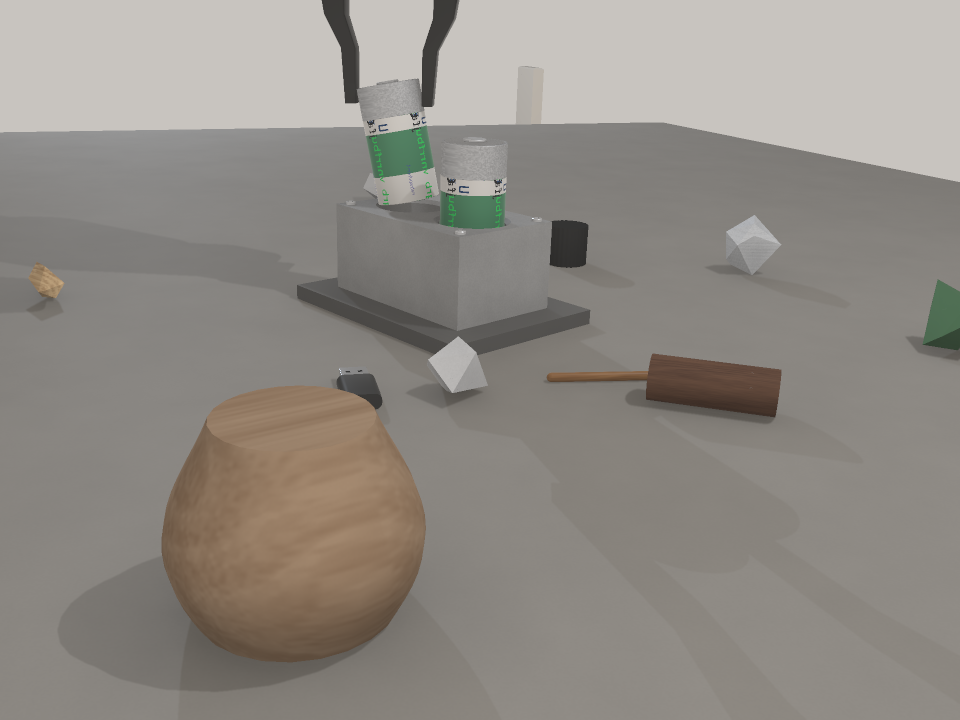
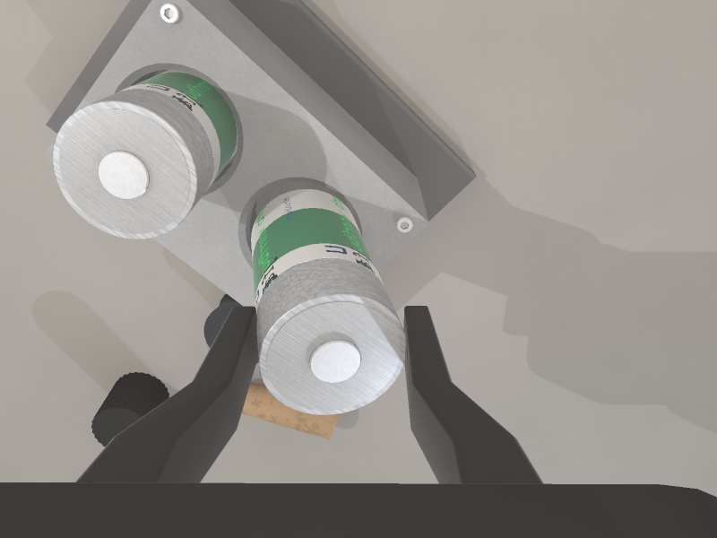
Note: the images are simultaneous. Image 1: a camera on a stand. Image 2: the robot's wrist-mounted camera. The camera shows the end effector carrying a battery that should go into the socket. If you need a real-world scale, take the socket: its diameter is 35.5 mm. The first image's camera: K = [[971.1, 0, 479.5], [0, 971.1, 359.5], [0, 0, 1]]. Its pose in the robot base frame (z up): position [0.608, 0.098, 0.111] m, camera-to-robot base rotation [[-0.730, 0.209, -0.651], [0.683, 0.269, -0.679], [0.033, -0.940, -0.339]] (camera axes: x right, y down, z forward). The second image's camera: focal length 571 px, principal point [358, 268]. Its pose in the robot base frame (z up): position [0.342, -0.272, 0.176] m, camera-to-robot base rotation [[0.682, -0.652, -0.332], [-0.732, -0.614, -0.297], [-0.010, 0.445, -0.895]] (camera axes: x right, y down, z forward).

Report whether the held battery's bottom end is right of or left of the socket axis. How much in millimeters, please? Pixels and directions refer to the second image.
right, 1 mm
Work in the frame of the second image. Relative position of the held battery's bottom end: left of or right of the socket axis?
right
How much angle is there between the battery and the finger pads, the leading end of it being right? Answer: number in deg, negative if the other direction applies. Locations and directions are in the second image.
-12
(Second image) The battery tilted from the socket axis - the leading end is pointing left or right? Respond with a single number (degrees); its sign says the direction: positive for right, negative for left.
-12
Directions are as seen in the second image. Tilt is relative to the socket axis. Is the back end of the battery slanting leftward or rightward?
It slants rightward.
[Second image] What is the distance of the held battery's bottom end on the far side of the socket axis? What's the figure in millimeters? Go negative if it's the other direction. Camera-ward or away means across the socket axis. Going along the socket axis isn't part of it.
-1
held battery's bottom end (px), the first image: [409, 199]
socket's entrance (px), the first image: [412, 205]
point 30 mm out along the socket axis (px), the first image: [413, 149]
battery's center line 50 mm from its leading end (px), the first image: [391, 104]
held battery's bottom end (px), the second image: [304, 238]
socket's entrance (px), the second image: [300, 237]
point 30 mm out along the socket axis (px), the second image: [289, 281]
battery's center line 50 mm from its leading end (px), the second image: [327, 330]
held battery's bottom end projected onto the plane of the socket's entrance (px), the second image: [305, 234]
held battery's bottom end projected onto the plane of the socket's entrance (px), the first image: [408, 205]
